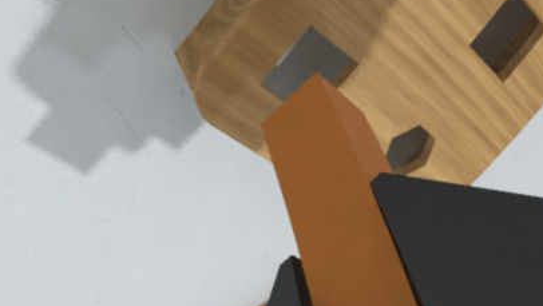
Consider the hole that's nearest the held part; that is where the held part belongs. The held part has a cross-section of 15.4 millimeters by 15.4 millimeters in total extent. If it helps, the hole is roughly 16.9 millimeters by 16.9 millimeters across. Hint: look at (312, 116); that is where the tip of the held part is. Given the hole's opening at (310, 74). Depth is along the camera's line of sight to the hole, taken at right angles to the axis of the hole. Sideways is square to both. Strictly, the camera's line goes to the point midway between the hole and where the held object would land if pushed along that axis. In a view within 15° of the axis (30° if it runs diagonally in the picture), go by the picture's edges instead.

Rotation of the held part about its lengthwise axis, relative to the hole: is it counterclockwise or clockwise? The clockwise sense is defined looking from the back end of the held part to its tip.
clockwise
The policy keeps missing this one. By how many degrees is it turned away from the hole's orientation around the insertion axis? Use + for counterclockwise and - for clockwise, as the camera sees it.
-2°
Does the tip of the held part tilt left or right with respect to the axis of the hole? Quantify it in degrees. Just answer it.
7 deg right
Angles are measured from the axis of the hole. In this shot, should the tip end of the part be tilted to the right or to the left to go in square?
It should be tilted to the left.
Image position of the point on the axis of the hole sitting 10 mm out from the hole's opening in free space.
(327, 98)
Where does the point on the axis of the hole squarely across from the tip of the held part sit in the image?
(336, 110)
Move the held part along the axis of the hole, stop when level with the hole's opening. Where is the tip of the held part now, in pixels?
(287, 80)
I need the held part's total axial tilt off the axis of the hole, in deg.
7
